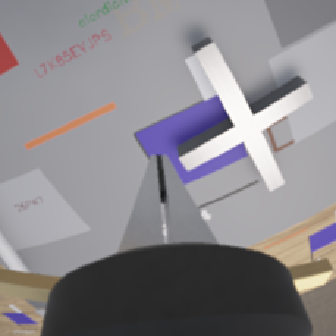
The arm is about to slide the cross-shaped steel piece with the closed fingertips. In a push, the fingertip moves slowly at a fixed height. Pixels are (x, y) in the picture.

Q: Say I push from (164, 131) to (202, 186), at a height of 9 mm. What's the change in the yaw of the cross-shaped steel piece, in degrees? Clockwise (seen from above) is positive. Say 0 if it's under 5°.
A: -32
